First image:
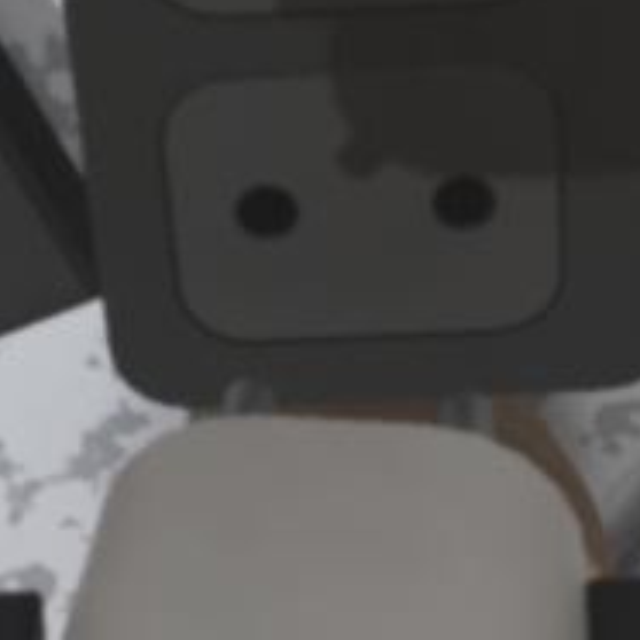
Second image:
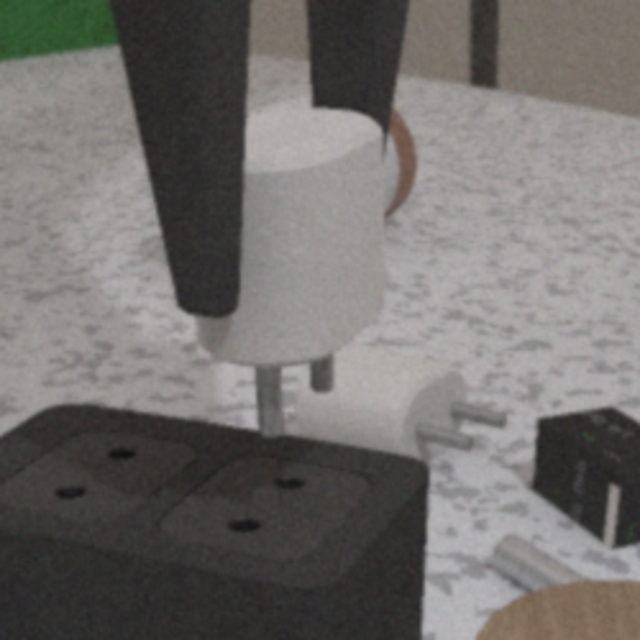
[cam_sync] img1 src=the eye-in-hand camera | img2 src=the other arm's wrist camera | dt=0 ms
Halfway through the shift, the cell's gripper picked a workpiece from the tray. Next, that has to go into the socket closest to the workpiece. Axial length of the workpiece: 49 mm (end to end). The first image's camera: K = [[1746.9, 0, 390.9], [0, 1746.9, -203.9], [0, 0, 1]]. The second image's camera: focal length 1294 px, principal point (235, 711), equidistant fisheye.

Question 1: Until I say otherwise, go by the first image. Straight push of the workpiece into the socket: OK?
No. Tilt the workpiece's rear end 4.2° right, pivoting on its tip. Roll it 3.5° counterclockwise, as seen from its rear end. Shift the workpiece 6.6 mm toward the camera. Then push it straight in.
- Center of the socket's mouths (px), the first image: (365, 208)
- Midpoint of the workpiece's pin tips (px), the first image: (359, 401)
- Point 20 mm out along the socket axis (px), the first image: (363, 343)
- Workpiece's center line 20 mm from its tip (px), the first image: (336, 579)
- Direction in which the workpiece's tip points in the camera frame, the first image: [0.07, -0.36, 0.93]
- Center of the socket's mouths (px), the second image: (267, 503)
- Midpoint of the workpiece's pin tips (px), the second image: (297, 410)
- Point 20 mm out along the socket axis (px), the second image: (265, 401)
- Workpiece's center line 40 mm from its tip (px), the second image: (286, 188)
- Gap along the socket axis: 19.4 mm
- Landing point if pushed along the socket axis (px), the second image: (298, 510)
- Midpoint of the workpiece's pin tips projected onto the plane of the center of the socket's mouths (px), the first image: (362, 265)
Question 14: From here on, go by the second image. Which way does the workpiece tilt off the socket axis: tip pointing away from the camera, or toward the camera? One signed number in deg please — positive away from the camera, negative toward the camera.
3.8
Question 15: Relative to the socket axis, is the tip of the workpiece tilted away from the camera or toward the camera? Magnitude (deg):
Away, 3.8°
